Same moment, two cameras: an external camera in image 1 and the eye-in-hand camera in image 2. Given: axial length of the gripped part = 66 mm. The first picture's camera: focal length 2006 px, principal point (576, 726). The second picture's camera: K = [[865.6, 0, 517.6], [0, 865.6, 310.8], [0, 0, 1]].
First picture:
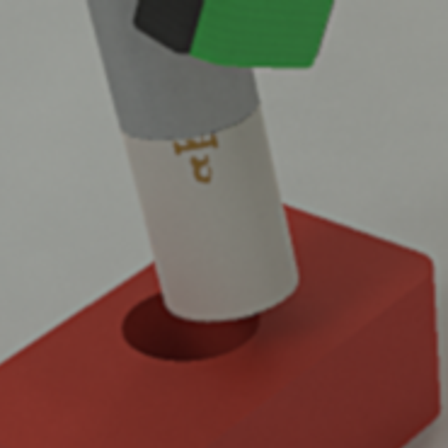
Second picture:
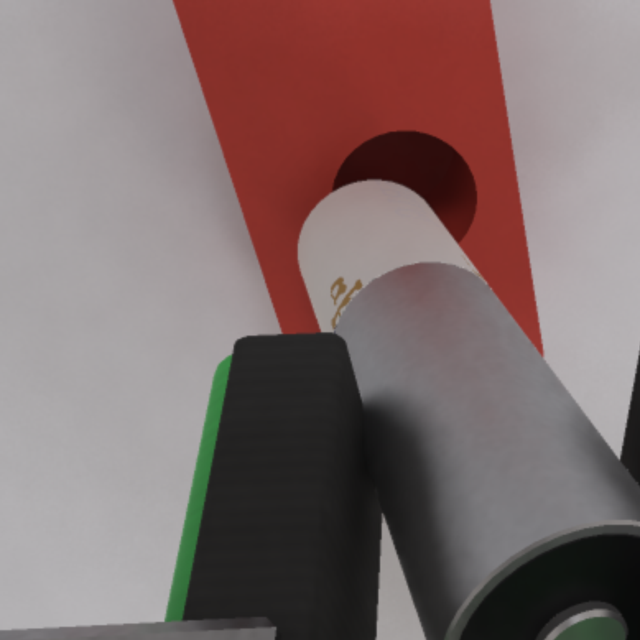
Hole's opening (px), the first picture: (191, 323)
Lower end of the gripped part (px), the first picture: (232, 291)
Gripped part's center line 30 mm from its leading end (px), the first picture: (180, 75)
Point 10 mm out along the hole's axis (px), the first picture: (181, 259)
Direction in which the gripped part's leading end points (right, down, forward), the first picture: [0.11, 0.78, 0.61]
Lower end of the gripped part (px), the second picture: (370, 248)
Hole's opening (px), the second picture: (405, 201)
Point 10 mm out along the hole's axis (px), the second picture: (412, 231)
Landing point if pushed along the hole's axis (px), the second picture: (368, 231)
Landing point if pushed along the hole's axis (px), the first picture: (237, 324)

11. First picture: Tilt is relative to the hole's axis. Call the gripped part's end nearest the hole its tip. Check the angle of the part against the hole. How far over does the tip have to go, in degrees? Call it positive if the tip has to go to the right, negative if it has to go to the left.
-6°

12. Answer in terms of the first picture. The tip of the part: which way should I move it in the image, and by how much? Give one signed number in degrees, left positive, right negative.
6°

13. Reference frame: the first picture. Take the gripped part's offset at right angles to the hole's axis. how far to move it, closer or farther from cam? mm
farther, 1.7 mm

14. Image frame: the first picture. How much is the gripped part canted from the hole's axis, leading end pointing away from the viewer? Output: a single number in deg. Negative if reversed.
-7

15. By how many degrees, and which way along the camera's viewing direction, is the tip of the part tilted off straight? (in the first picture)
7° toward the camera

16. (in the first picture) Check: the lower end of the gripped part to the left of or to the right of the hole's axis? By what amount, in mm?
Right, 6.2 mm

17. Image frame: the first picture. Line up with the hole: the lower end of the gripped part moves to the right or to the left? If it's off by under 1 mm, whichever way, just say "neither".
Left

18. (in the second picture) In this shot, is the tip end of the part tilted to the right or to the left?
It's tilted to the left.

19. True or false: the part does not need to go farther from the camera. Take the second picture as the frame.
True

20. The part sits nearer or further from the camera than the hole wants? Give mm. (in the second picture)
Further, 3.5 mm.
